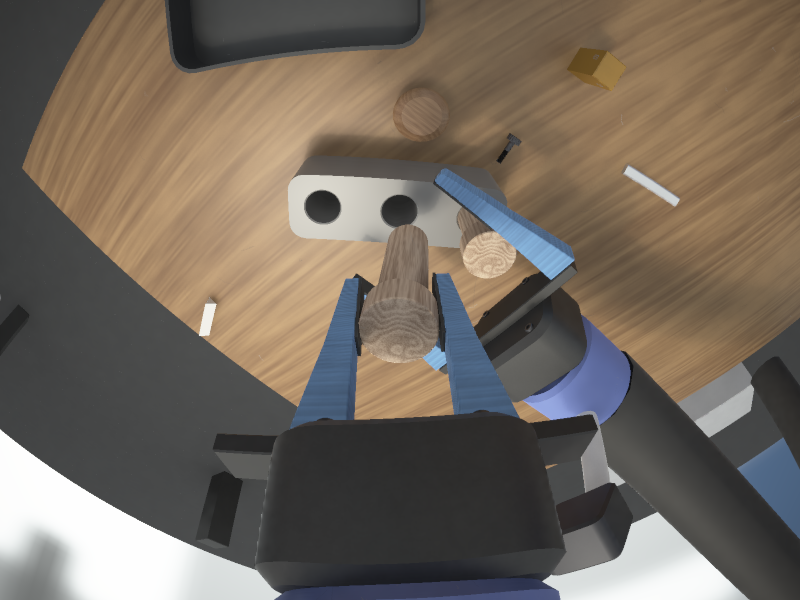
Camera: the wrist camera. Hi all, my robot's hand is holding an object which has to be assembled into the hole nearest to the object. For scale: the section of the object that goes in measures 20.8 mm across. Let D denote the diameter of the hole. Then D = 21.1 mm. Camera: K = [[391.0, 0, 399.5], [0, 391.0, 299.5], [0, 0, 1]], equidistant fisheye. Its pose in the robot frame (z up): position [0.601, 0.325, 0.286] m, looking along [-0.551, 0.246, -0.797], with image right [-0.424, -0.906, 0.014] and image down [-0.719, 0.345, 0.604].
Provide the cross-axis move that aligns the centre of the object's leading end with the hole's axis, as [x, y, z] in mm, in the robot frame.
[4.6, 2.3, 0.0]
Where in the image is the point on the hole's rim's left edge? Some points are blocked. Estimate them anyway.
(381, 212)
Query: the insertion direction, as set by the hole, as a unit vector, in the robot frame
[0.00, 0.00, -1.00]
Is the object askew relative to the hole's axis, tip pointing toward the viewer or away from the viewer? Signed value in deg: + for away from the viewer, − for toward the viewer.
6.5
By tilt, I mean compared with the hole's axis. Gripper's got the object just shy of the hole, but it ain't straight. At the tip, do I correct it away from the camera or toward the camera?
Toward
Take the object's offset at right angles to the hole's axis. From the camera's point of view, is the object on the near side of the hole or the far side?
The far side.
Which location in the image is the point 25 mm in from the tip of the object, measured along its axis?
(405, 262)
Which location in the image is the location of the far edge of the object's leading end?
(408, 256)
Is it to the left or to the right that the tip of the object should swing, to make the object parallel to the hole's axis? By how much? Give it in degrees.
3.9° left
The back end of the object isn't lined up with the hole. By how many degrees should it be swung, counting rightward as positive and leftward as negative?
+3.9°
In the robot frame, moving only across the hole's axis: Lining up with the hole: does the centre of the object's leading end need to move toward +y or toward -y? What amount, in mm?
2.3 mm +y
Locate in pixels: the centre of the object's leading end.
(408, 241)
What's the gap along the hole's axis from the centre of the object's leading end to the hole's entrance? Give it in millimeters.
31.1 mm
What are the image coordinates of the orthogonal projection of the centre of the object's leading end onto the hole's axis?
(400, 236)
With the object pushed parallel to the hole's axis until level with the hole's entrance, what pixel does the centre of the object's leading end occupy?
(406, 216)
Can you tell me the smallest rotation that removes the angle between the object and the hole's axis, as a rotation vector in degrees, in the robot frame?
[1, -8, 0]
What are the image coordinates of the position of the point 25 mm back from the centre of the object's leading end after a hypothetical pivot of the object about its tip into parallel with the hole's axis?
(409, 267)
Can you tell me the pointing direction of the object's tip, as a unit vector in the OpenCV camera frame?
[0.06, -0.51, 0.86]
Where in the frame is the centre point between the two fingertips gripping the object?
(397, 284)
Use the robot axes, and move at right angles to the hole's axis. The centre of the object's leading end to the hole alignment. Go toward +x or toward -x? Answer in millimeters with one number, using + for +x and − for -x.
4.6
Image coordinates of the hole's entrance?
(399, 211)
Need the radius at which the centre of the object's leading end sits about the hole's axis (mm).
5.2
